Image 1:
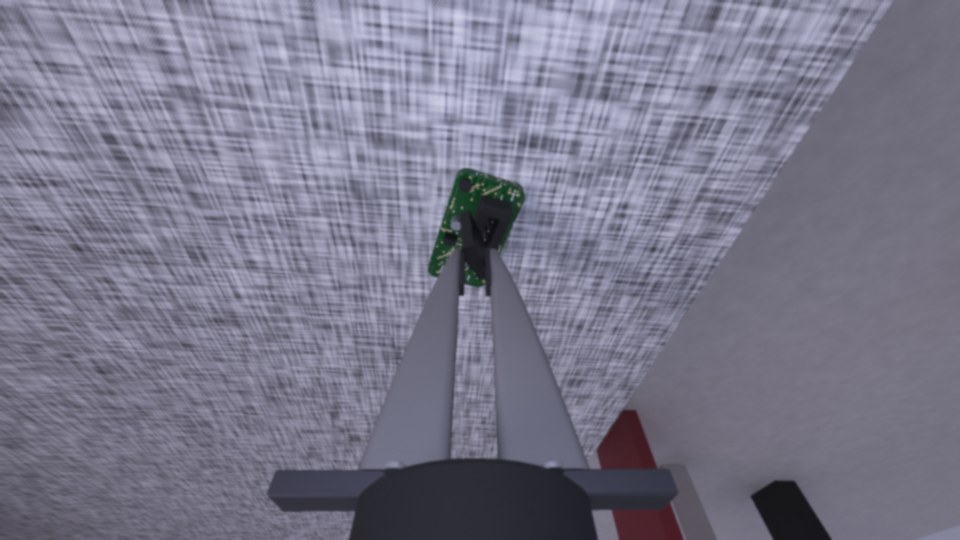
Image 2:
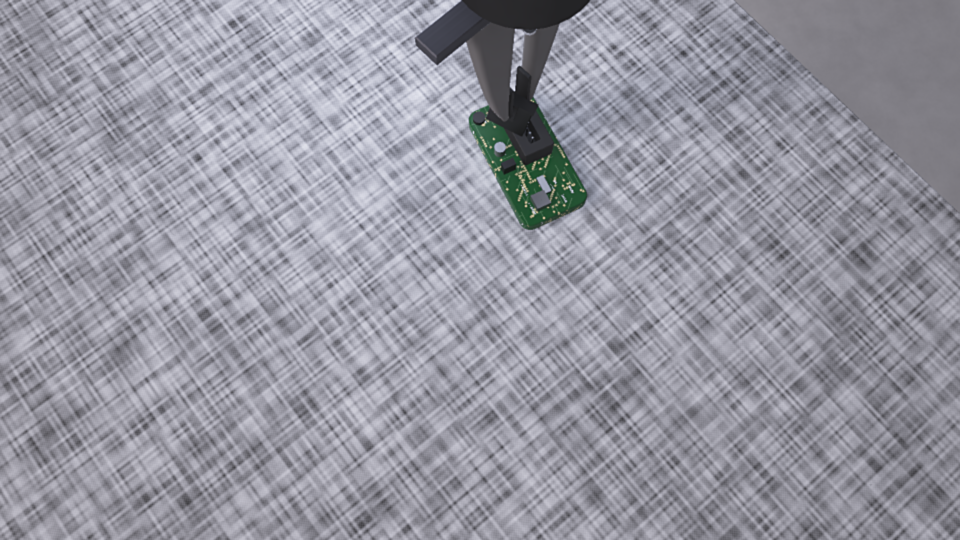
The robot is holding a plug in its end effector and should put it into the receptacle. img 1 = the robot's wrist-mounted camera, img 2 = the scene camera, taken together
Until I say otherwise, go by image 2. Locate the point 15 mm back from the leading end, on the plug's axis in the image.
(511, 110)
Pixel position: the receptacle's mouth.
(526, 124)
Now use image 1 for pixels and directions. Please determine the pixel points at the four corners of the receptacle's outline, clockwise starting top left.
(488, 216), (500, 219), (486, 252), (475, 249)
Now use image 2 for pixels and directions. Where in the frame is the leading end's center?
(505, 123)
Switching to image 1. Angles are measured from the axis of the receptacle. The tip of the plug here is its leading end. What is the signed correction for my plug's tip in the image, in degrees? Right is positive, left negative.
5°
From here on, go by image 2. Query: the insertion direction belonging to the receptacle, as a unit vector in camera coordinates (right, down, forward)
[0.00, 0.29, 0.96]
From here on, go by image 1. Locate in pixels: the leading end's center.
(471, 226)
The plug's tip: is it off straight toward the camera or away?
Toward, by 7°.
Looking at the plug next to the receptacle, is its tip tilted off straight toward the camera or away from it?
Its tip is tilted off toward the camera.
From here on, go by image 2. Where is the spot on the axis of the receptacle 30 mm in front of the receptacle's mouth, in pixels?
(529, 95)
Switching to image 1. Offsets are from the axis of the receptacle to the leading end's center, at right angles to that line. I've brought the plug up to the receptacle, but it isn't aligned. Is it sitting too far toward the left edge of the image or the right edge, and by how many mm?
The left edge, 8.1 mm
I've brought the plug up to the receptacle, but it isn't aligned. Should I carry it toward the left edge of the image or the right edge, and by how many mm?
The right edge, 8.1 mm
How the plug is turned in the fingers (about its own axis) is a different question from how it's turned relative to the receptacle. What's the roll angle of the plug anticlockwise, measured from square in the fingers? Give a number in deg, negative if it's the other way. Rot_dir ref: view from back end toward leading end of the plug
21
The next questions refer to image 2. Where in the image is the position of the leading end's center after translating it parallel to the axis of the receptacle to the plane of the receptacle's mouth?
(505, 125)
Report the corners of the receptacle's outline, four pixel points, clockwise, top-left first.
(511, 109), (522, 105), (541, 139), (530, 143)
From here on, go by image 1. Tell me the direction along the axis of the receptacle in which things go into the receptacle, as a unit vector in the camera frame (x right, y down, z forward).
[-0.01, -0.64, 0.77]
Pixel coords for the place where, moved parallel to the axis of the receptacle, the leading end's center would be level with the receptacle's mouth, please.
(471, 224)
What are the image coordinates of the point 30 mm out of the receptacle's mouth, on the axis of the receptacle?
(489, 271)
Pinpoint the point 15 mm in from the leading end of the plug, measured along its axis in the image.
(474, 246)
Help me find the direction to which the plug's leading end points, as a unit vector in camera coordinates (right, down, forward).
[-0.09, -0.72, 0.69]
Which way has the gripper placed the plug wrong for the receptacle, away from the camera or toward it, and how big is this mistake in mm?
Toward the camera, 6.9 mm.
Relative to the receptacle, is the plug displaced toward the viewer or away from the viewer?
Toward the viewer
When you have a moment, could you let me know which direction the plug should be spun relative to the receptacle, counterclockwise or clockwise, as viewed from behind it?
Clockwise
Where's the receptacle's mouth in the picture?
(487, 235)
